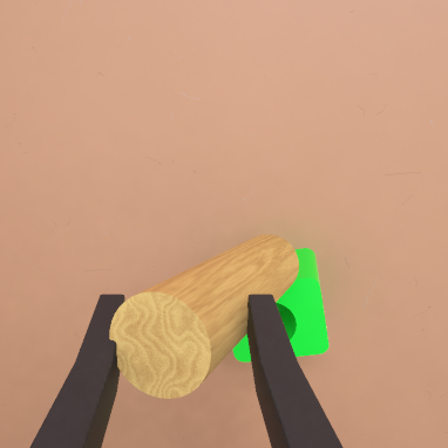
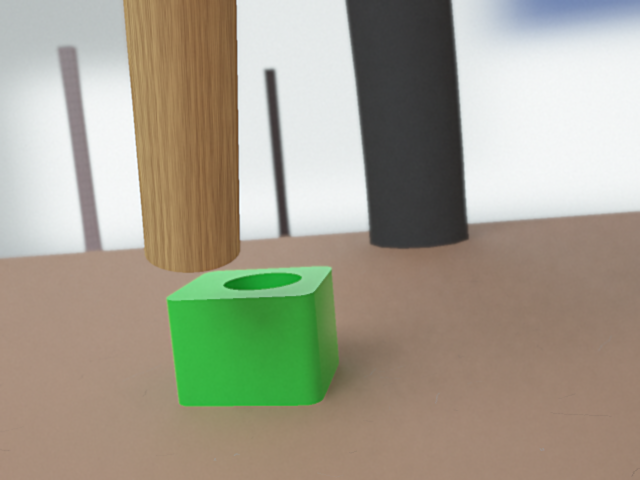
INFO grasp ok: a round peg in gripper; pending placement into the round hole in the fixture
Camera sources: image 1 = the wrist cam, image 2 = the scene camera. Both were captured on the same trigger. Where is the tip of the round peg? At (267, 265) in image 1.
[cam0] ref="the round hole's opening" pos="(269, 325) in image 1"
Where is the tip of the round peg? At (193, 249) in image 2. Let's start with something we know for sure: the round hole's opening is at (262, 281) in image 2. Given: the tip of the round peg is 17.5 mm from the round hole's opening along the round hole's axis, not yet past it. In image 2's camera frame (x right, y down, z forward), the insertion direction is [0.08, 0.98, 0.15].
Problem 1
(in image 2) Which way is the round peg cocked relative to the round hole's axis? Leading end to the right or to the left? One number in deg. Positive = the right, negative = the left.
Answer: -4
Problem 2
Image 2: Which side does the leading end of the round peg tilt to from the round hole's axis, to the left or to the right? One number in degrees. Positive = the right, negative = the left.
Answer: -4
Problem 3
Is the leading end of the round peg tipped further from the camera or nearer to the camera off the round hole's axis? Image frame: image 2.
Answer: further
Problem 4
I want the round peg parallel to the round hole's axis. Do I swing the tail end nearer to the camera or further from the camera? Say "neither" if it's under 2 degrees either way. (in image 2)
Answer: further
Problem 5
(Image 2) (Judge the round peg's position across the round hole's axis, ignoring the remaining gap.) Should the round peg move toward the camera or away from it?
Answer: away
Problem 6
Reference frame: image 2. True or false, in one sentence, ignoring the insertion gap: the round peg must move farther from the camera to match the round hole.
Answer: True, it must move farther from the camera.
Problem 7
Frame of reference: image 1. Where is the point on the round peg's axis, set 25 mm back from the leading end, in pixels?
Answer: (250, 277)
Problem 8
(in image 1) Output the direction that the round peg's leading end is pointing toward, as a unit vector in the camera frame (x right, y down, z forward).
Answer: [0.39, -0.23, 0.89]
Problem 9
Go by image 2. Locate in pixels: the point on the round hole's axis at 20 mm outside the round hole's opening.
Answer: (256, 218)
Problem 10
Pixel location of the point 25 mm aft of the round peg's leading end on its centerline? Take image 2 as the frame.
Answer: (188, 158)
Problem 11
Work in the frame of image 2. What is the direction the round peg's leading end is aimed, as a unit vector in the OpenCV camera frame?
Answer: [-0.04, 0.89, 0.45]
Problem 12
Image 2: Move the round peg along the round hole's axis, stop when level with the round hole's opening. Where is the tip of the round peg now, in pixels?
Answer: (200, 314)
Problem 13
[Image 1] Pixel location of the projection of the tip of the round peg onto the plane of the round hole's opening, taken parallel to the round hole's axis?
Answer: (268, 247)
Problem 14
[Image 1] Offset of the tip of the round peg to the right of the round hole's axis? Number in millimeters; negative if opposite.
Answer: -1.8
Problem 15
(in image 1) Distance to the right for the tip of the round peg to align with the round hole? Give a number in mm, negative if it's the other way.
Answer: 1.8
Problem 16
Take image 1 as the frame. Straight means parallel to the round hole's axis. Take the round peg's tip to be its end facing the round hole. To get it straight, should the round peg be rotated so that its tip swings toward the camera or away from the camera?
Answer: Toward the camera
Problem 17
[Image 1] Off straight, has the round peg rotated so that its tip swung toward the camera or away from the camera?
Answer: Away from the camera
